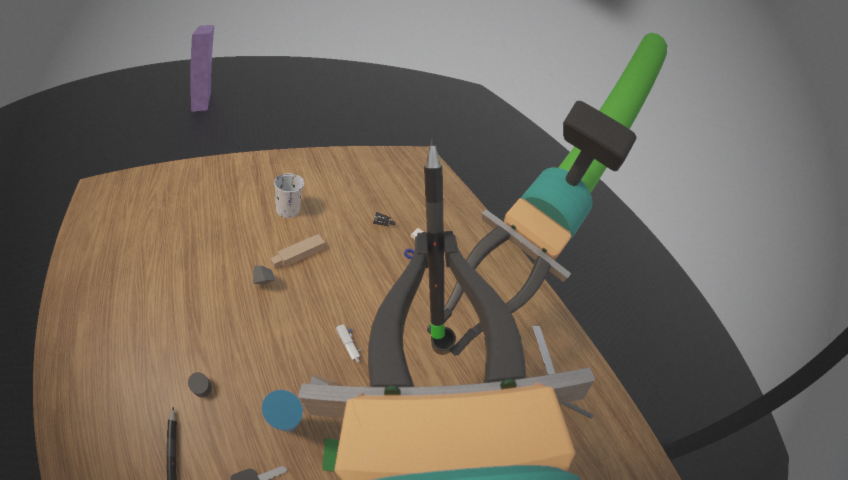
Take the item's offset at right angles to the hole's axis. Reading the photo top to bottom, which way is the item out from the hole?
Toward the top
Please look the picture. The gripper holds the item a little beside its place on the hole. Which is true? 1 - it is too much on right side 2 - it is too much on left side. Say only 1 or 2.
2
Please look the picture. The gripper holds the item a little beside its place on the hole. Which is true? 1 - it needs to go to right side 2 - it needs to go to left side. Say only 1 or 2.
1
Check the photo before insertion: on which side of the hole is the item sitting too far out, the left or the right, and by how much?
The left, 4.5 mm
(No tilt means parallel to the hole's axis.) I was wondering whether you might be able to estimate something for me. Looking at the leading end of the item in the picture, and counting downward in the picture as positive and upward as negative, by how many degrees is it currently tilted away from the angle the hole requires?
+35°
